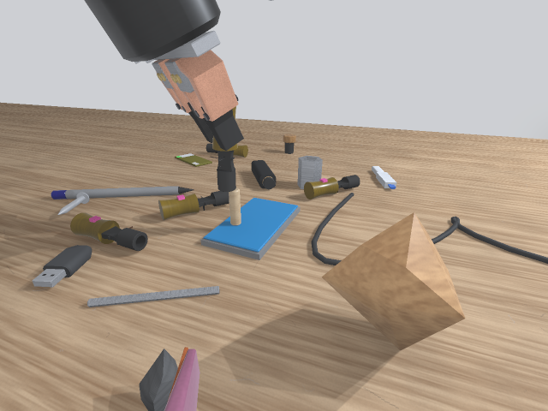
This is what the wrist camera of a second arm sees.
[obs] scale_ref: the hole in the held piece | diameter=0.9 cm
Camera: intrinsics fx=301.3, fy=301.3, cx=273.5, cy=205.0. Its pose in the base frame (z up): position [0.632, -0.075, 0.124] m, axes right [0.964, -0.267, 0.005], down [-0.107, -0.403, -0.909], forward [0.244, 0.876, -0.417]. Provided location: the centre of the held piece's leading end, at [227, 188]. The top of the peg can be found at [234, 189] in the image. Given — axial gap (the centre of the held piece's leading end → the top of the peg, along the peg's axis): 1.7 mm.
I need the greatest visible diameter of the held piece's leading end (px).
18 px
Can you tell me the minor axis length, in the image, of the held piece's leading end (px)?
7 px
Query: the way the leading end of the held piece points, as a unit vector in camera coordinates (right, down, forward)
[-0.03, 0.89, 0.45]
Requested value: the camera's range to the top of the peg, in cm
23.7 cm
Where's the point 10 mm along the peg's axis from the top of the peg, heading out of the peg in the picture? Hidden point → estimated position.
[233, 177]
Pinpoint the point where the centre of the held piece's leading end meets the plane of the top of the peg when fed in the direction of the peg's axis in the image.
[227, 190]
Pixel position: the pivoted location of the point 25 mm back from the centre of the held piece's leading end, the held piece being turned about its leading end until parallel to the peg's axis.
[225, 156]
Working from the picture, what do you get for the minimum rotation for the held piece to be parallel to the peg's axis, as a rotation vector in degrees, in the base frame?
[-2, -1, 0]
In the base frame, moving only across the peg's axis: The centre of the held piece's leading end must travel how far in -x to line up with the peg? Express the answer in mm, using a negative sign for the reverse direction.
-5.5
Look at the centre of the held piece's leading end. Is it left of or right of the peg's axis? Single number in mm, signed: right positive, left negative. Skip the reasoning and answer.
-5.3
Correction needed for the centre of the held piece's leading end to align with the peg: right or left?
right
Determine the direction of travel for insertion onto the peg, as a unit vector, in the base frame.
[0.00, 0.00, -1.00]
